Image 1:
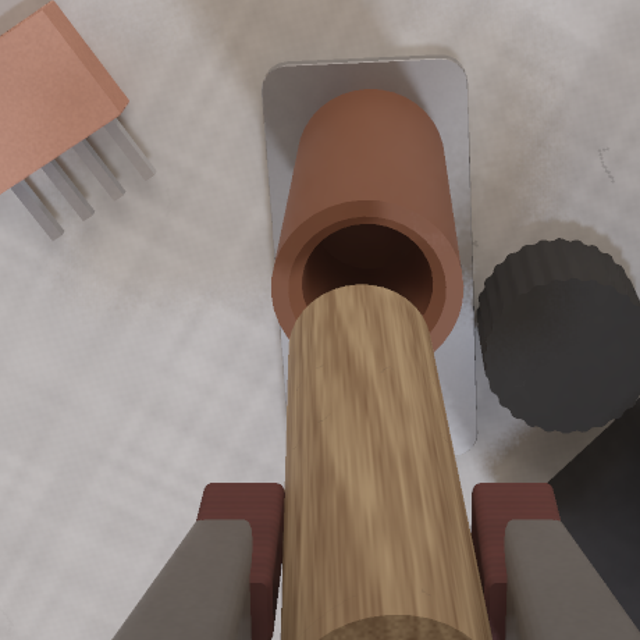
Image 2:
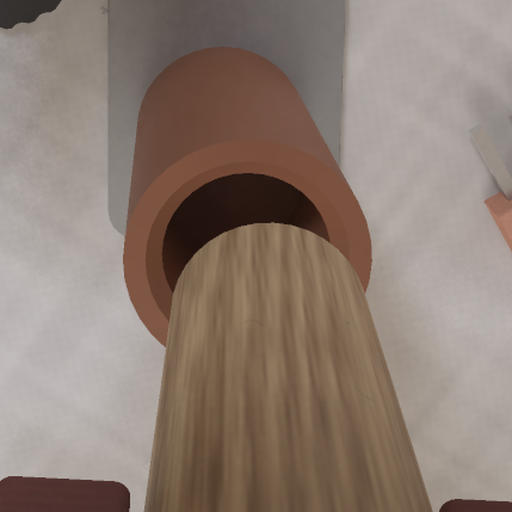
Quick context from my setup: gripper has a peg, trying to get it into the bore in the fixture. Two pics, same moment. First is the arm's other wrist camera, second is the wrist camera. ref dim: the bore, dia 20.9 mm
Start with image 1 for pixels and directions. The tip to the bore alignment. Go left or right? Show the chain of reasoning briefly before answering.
Tip at x=360, y=349, bore at x=367, y=290
Gap along the axis ≈ 18.0 mm
Pushed straight in, it lands at x=362, y=295
Its miss has a component of 4.9 px left
Scale that way ≈ 6.35 px/mm
Offset = 4.9 / 6.35 = 0.8 mm
So: Right
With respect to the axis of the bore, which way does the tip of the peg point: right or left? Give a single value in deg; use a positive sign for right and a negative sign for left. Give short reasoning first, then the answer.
Tip at x=360, y=349
50 mm back along its center line: x=380, y=577
If it were straight, that would be at x=351, y=575
The difference has a component of 28.4 px right
At about 9.52 px/mm, that's 28.4 / 9.52 = 3.0 mm
Its rear end leans asin(3.0 / 50) = 3° that way, so its tip points left
So: -3
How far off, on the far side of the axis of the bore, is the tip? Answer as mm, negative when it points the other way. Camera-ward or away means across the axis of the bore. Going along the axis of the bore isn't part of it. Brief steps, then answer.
Image 1: tip at x=360, y=349, bore at x=367, y=290
Image 2: tip at x=268, y=316, bore at x=247, y=260
Let g be the gap along the axis, d the offset away from image 1's camera, and s the offset to the right in image 1
s ≈ -0.8 mm
In image 1 it looks 8.5 mm out along the axis: 0.42 g + 0.91 d = 8.5
In image 2 it looks 6.1 mm out along the axis: 0.37 g - 0.89 d - 0.27 s = 6.1
Solving: g = 18.2 mm, d = 0.9 mm
So: 0.9
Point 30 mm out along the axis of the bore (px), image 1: x=364, y=386
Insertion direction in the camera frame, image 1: [0.00, -0.29, 0.96]
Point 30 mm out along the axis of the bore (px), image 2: x=271, y=379
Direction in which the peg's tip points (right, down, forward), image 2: [0.05, -0.17, 0.98]
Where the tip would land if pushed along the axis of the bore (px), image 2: x=254, y=253
